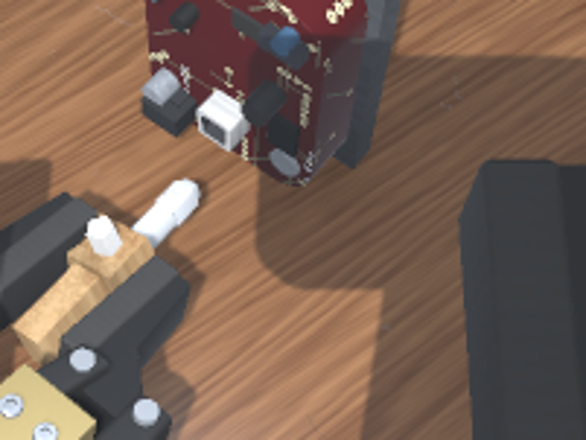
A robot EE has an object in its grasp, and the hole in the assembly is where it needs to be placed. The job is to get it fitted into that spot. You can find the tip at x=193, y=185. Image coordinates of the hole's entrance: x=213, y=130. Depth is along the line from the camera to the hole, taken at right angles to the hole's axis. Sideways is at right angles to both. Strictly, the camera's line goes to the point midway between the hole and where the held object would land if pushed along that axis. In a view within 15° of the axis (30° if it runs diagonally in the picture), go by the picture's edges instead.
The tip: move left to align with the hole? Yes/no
Yes
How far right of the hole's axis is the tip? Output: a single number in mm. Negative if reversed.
5.0
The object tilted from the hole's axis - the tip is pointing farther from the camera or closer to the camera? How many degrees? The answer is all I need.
Farther, 1 deg
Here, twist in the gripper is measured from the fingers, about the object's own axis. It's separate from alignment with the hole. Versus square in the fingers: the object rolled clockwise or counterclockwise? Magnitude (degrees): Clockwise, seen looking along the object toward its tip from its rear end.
Unclear from this view: somewhere between 23 deg clockwise and 30 deg counterclockwise. A closer look or another angle would help.
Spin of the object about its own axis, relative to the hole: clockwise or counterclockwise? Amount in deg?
Hard to tell from this view: somewhere between 15 deg clockwise and 38 deg counterclockwise. A closer look or another angle would help.
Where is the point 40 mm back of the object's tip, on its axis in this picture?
x=65, y=320
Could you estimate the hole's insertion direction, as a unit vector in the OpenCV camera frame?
[0.62, -0.65, 0.44]
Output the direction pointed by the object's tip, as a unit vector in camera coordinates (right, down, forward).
[0.62, -0.64, 0.45]
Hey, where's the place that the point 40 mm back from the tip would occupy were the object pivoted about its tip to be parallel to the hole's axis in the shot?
x=66, y=321
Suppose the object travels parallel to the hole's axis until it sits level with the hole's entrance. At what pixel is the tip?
x=228, y=148
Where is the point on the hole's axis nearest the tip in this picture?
x=178, y=168
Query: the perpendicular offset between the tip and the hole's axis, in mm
5.2 mm
